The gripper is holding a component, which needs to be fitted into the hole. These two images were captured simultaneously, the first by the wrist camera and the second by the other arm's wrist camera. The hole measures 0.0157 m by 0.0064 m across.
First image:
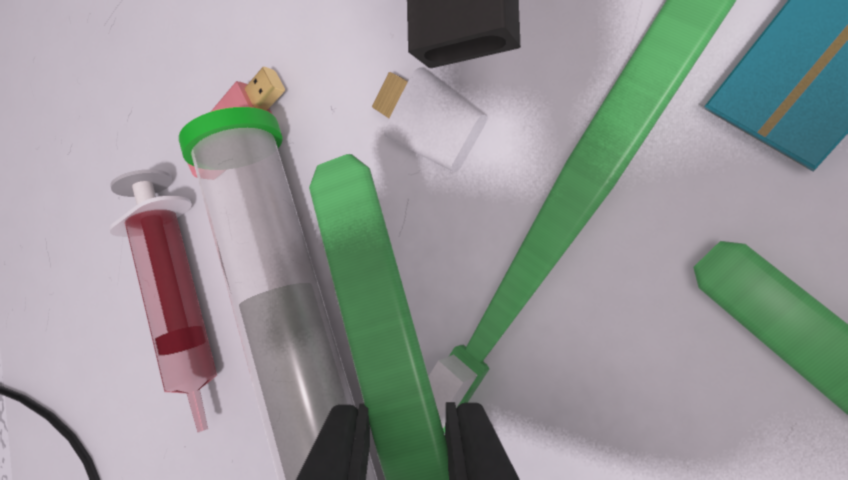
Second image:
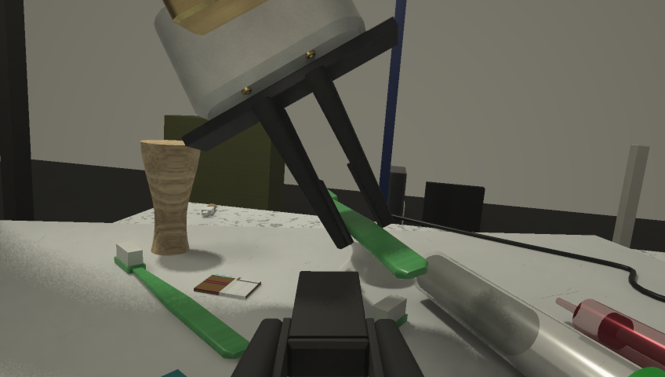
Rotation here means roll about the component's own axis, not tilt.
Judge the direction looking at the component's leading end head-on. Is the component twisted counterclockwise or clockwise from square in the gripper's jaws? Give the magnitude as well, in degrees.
clockwise, 17 deg

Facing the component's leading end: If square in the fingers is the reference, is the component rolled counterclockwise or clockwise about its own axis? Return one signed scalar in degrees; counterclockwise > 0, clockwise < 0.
-17
